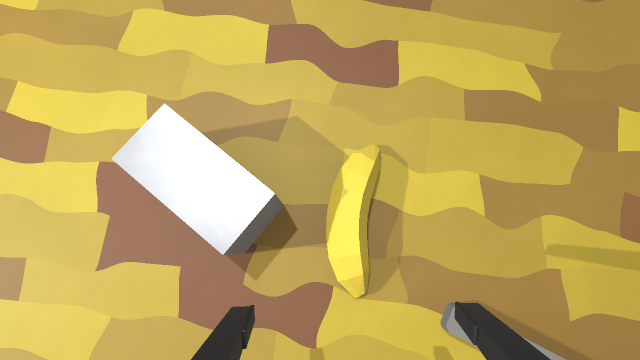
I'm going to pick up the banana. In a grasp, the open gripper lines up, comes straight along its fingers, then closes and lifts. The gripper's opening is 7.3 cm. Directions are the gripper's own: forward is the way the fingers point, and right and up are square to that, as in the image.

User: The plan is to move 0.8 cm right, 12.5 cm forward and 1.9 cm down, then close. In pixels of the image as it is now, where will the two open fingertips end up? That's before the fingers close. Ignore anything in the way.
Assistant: (296, 245) and (396, 244)

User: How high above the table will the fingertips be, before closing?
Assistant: 0.9 cm

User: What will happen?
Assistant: It's held firmly, and lifts cleanly.
